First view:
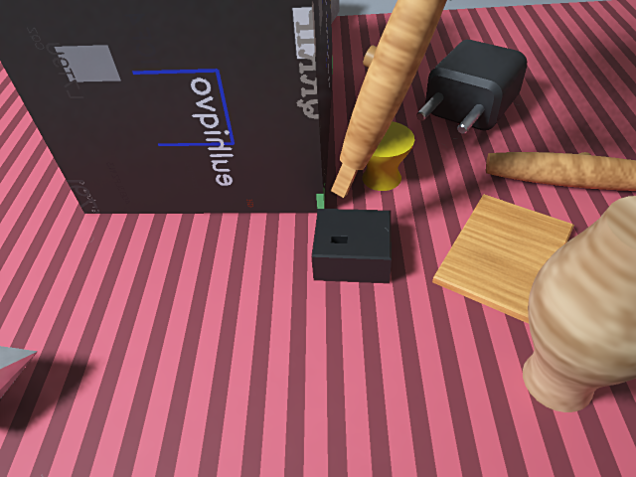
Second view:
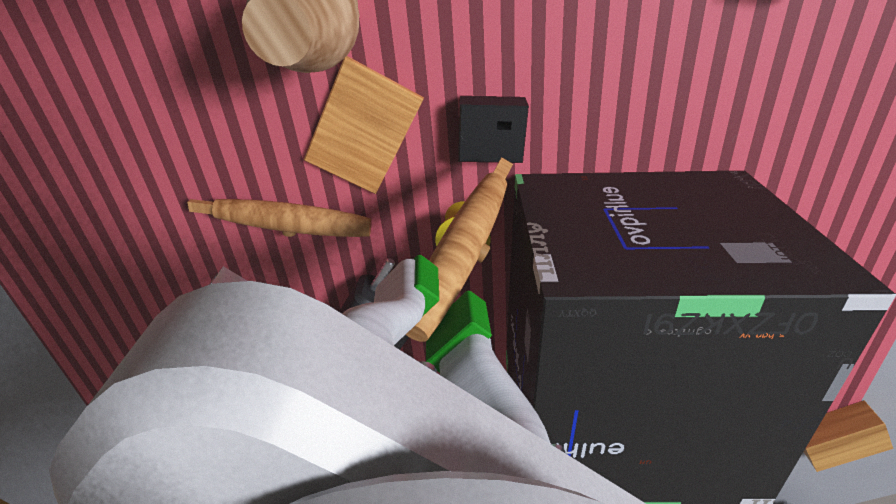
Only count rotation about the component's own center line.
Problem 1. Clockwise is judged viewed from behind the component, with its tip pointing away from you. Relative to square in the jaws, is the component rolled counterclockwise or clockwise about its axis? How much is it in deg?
Counterclockwise, 19 degrees
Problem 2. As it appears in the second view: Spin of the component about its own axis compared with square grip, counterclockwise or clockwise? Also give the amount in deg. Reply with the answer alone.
Counterclockwise, 19 degrees
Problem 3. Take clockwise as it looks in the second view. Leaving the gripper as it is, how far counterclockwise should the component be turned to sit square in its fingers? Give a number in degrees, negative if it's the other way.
-19
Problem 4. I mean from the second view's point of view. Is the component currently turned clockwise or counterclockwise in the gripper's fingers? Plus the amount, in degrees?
Counterclockwise, 19 degrees
